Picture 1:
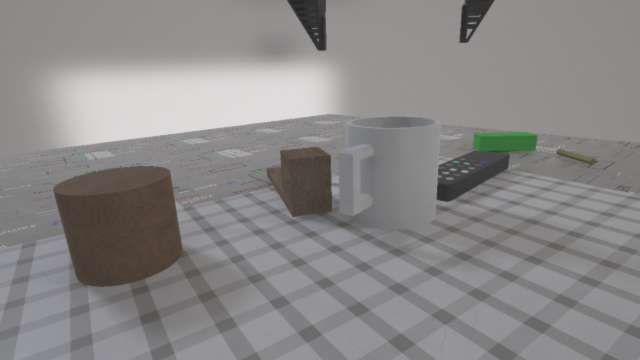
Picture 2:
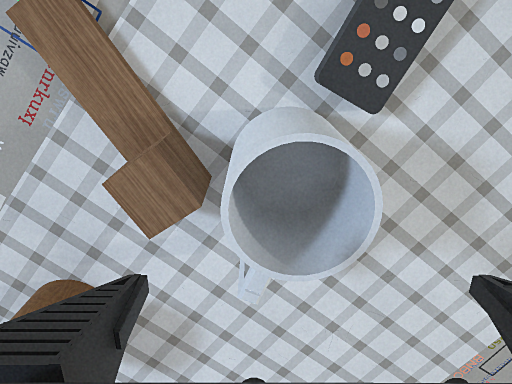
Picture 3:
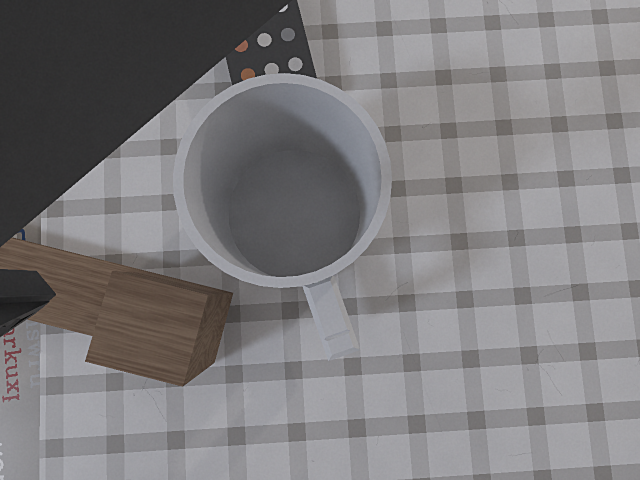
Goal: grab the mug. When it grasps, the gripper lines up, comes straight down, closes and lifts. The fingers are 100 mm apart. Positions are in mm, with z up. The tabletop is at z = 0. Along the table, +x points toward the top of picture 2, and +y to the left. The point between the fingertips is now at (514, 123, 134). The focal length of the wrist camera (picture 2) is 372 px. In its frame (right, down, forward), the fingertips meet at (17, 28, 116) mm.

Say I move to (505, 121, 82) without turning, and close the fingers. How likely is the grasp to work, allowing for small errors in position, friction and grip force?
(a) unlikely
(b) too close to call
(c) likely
a

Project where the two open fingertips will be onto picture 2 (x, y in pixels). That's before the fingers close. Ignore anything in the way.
(186, 232) and (408, 232)

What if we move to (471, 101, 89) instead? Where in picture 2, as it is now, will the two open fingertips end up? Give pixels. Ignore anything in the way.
(232, 304) and (447, 304)

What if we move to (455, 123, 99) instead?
(182, 347) and (402, 347)

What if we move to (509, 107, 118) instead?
(207, 269) and (488, 269)

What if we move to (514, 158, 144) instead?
(16, 303) and (366, 304)

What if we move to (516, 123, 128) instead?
(152, 267) and (461, 267)
